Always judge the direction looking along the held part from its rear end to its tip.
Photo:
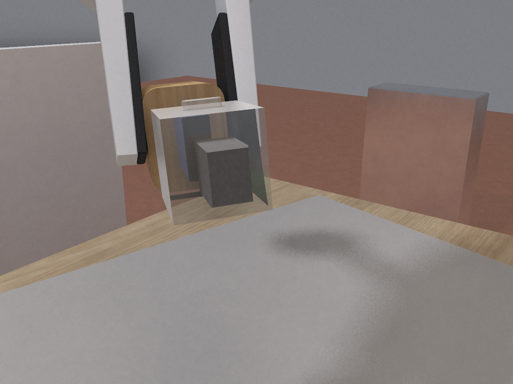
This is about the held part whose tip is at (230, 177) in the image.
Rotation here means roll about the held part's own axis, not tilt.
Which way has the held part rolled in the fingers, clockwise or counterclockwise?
Clockwise

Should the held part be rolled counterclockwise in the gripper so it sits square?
Yes
